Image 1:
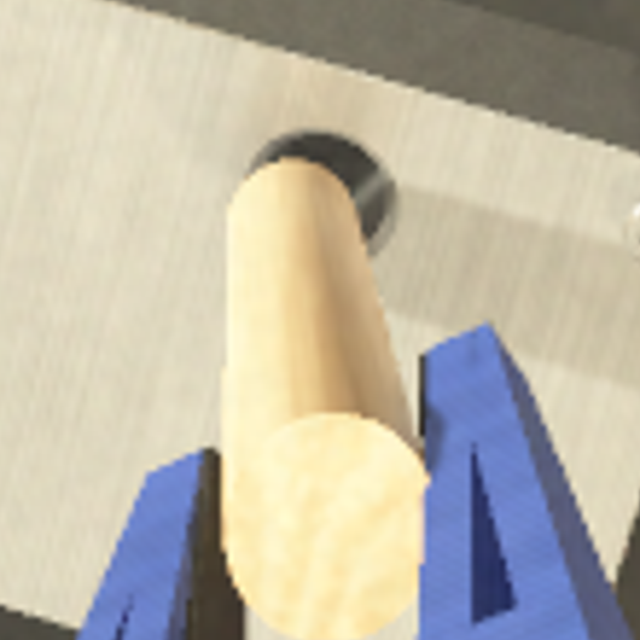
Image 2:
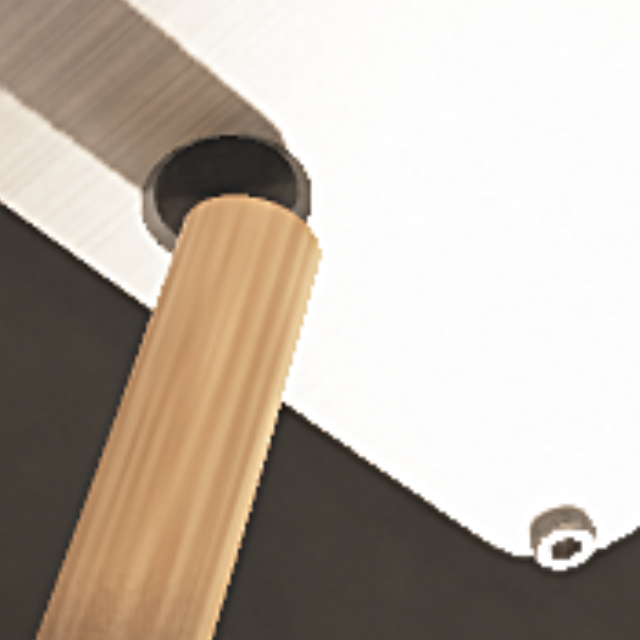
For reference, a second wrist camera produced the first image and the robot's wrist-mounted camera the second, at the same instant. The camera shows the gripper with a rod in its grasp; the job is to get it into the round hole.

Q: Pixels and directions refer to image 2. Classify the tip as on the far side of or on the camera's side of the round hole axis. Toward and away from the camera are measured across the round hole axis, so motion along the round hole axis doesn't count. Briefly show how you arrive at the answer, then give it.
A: Image 2: tip at (251, 243), round hole at (227, 202)
Image 1: tip at (291, 228), round hole at (320, 202)
Let g be the gap along the axis, d the offset away from image 2's camera, and s the offset to the right in image 2
s ≈ 1.6 mm
In image 2 it looks 3.4 mm out along the axis: 0.63 g + 0.78 d - 0.01 s = 3.4
In image 1 it looks 2.6 mm out along the axis: 0.51 g - 0.57 d + 0.64 s = 2.6
Solving: g = 4.2 mm, d = 1.0 mm
Final answer: Far side

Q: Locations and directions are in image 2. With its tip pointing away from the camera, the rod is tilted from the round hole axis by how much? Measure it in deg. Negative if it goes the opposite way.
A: -9

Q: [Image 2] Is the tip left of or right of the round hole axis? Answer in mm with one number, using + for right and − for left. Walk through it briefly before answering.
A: Tip at (251, 243), round hole at (227, 202)
Gap along the axis ≈ 4.2 mm
Pushed straight in, it lands at (248, 210)
Its miss has a component of 20.0 px right
Scale that way ≈ 12.67 px/mm
Offset = 20.0 / 12.67 = 1.6 mm
Final answer: 1.6

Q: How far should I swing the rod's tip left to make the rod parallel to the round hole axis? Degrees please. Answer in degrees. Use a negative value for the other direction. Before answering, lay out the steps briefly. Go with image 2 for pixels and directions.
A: Tip at (251, 243)
30 mm back along its center line: (147, 569)
If it were straight, that would be at (283, 533)
The difference has a component of 140.9 px left
At about 15.01 px/mm, that's 140.9 / 15.01 = 9.4 mm
Its back end leans asin(9.4 / 30) = 18° that way, so its tip points right
Final answer: 18
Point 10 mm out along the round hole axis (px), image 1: (305, 268)
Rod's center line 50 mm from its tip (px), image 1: (319, 437)
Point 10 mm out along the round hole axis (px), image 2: (235, 285)
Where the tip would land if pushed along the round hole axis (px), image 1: (298, 202)
